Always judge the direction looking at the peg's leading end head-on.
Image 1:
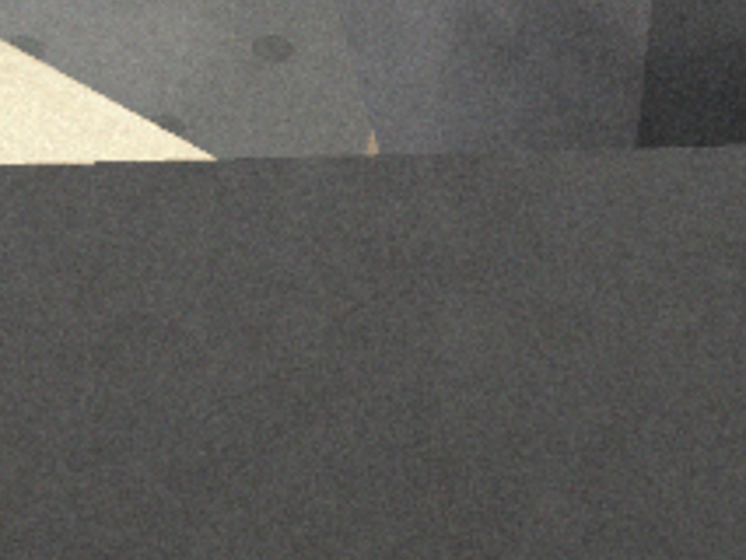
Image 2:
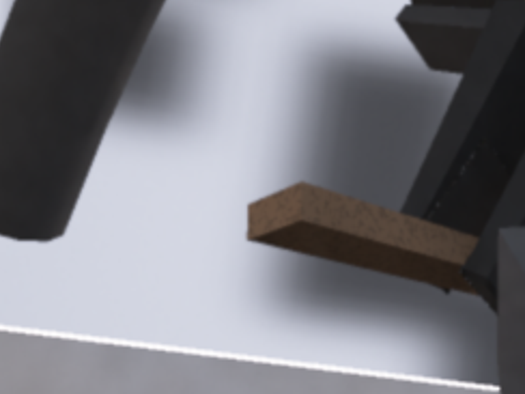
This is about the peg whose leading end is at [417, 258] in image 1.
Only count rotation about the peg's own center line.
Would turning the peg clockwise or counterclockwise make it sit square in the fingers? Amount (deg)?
Clockwise, 28.2°
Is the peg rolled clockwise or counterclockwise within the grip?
Counterclockwise
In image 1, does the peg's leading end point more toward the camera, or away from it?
Away
